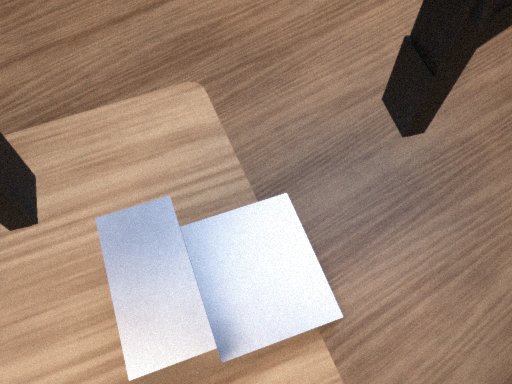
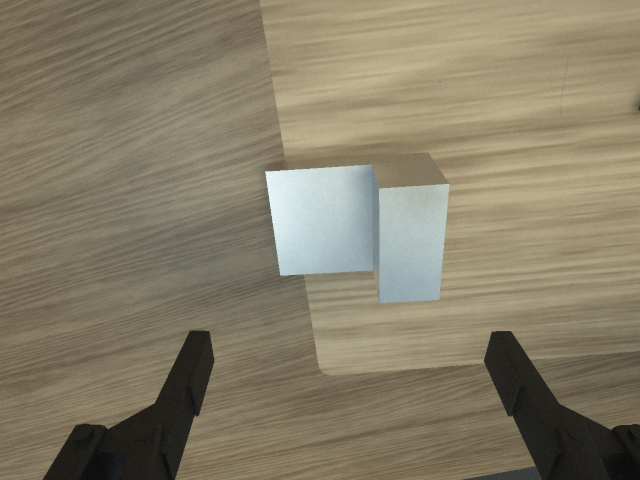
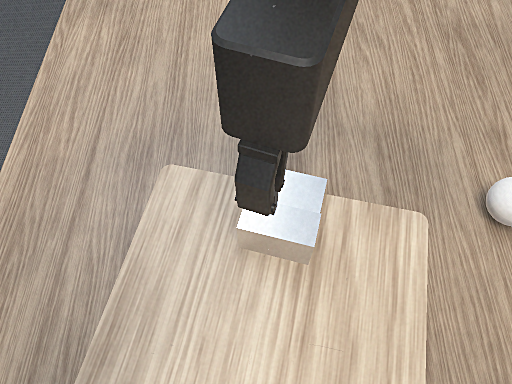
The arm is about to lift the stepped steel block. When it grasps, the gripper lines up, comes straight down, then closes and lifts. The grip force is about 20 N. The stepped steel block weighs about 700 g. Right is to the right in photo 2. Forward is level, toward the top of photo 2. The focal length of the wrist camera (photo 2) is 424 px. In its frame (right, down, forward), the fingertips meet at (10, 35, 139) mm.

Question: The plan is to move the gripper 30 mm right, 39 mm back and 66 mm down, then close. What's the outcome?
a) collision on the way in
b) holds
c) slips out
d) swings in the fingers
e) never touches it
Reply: e

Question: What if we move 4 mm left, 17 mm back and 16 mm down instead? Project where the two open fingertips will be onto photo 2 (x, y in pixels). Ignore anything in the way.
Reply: (216, 350) and (453, 350)

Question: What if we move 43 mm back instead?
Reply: (226, 429) and (464, 429)

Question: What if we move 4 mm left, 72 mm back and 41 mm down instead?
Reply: (241, 392) and (422, 392)

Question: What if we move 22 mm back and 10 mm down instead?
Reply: (225, 370) and (466, 370)
